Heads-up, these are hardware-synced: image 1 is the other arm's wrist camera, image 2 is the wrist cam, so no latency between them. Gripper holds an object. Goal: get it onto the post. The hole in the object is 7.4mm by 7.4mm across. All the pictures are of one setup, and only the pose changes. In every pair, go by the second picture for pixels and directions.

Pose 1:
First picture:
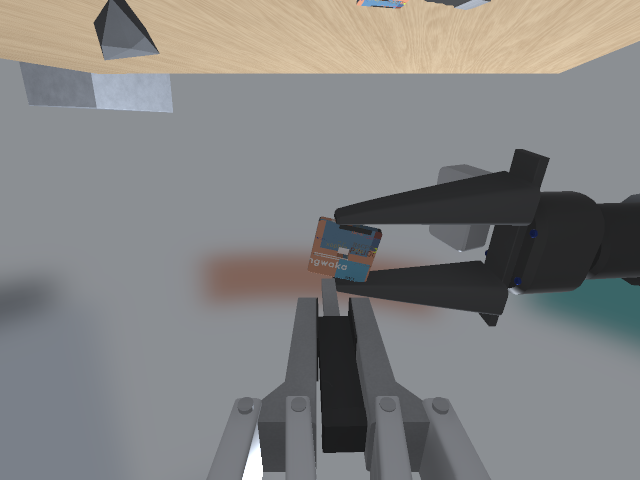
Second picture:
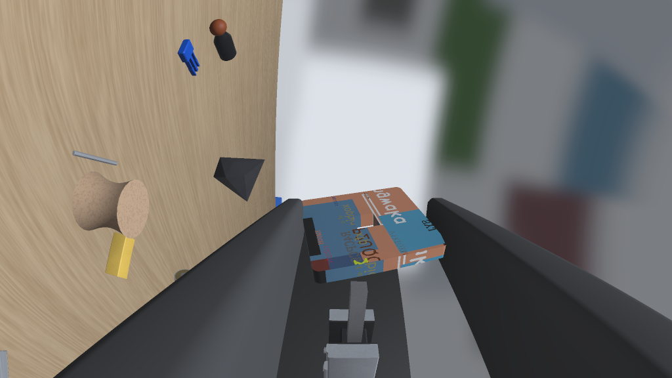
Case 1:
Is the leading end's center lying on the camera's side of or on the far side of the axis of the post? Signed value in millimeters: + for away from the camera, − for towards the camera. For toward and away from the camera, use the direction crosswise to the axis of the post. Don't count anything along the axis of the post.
-11.7

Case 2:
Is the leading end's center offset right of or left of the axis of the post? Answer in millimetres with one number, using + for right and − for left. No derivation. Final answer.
0.7

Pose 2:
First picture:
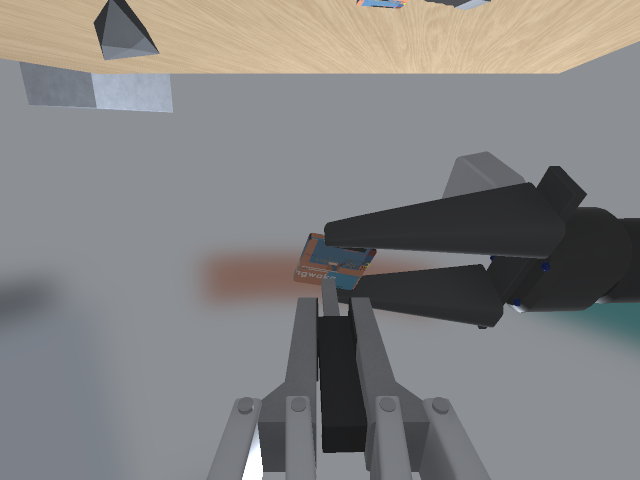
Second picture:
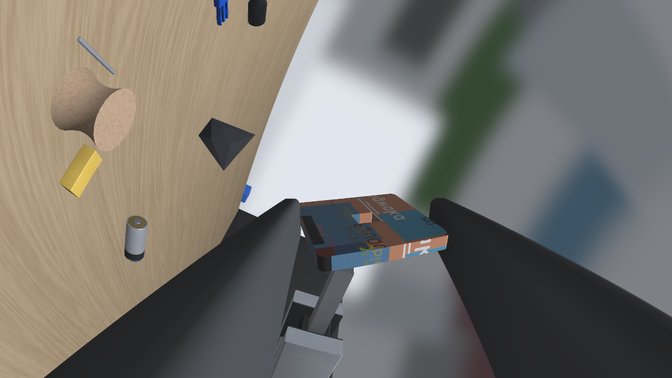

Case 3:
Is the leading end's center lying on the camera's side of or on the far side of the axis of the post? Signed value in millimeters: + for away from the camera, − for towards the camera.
-4.1

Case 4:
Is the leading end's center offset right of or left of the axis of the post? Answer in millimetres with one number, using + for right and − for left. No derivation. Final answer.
1.3

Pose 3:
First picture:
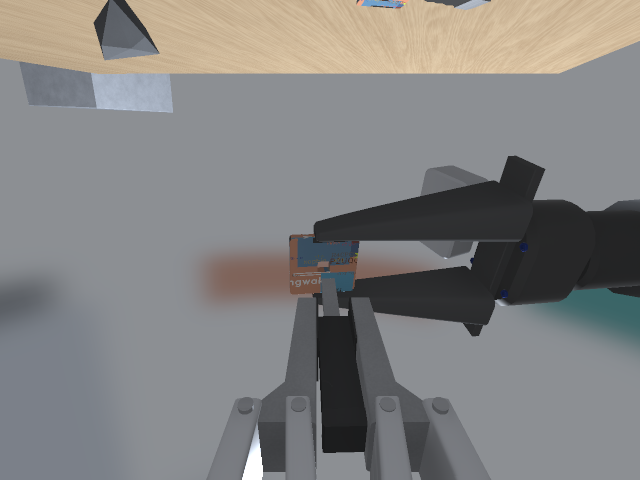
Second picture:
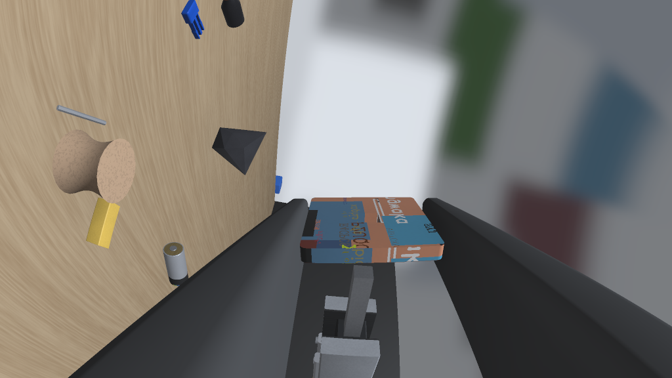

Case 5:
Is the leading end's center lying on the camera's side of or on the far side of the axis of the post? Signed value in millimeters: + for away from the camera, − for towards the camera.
1.3

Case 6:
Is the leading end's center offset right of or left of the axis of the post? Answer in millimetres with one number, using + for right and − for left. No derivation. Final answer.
-1.2

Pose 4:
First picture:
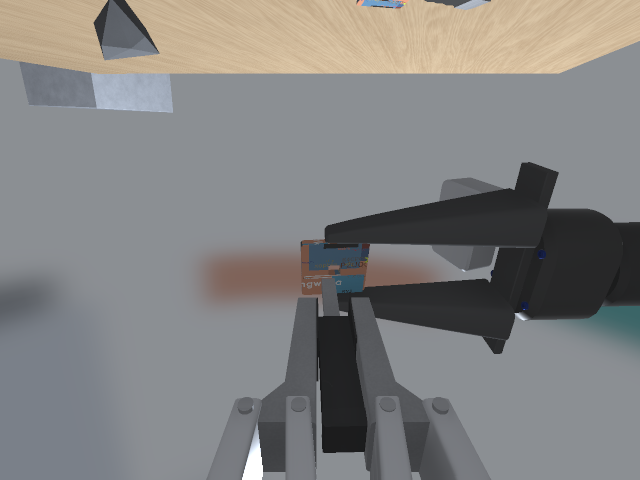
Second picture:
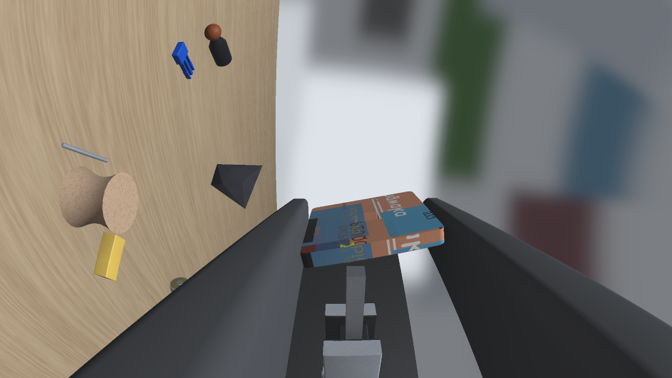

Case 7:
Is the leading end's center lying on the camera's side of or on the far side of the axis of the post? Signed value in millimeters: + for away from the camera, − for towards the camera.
-4.8

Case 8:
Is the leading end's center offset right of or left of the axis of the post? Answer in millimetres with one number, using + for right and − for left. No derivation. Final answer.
3.9

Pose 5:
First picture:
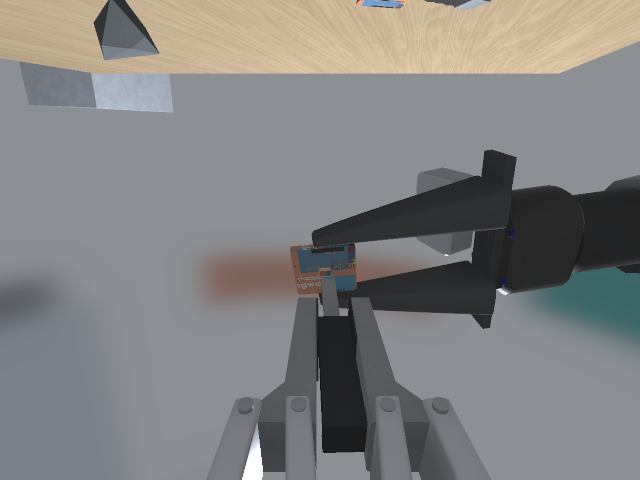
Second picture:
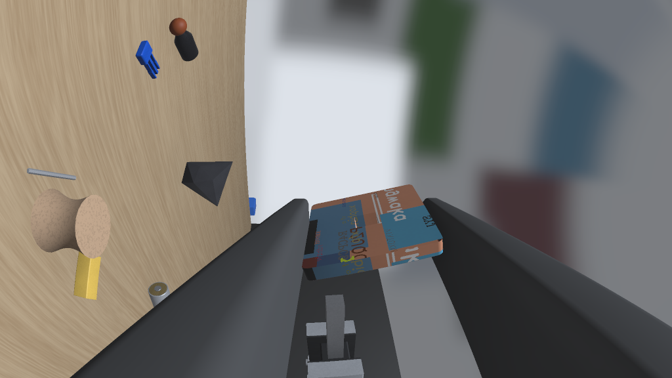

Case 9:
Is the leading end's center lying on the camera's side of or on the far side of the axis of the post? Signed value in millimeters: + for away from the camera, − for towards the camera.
1.7

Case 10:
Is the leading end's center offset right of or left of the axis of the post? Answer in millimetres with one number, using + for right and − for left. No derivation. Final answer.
11.1
